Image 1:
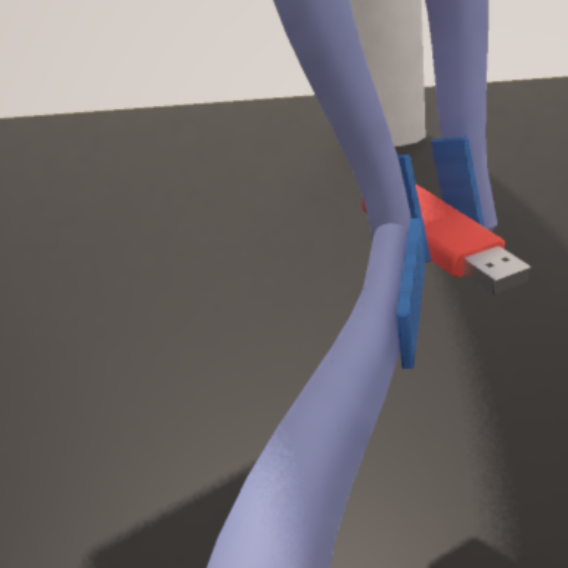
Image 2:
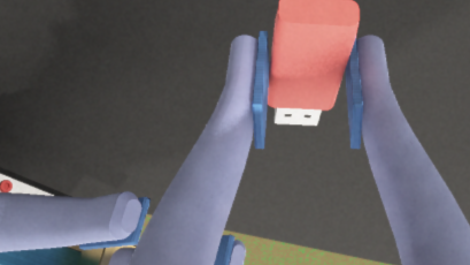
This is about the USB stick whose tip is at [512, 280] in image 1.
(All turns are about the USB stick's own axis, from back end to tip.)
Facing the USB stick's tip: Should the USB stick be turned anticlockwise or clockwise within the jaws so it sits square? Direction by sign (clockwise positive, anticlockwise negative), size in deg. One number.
0
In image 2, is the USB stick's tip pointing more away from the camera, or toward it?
Away
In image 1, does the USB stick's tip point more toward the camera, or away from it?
Toward
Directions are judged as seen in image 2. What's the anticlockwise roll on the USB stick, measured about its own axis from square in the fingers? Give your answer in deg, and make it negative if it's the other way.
0
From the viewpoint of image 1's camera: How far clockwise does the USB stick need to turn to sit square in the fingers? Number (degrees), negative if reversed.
0
